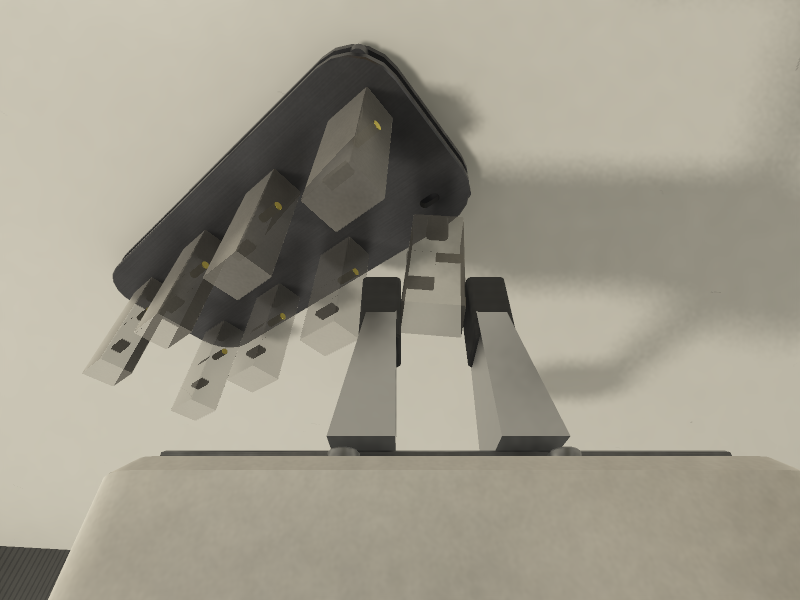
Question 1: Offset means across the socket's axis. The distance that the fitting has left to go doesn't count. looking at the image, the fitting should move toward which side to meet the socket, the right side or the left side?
the left side
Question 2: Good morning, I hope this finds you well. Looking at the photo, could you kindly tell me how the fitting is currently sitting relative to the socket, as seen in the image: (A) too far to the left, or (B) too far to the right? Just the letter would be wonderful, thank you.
B
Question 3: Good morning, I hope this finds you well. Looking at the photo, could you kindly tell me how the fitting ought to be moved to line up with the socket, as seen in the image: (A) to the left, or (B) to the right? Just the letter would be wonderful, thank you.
A
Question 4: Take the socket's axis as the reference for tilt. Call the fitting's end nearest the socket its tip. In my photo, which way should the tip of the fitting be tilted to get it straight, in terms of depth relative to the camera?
Toward the camera
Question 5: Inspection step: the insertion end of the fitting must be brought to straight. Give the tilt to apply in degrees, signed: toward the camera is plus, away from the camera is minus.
5°
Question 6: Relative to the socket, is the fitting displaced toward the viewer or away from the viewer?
Away from the viewer
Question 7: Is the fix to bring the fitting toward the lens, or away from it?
Toward the lens, 3.8 mm.
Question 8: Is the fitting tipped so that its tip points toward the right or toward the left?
Its tip points toward the right.
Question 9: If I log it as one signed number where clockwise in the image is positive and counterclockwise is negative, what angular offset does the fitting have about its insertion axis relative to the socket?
39°
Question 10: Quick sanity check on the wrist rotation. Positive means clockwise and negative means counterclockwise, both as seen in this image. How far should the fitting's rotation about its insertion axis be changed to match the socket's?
-39°
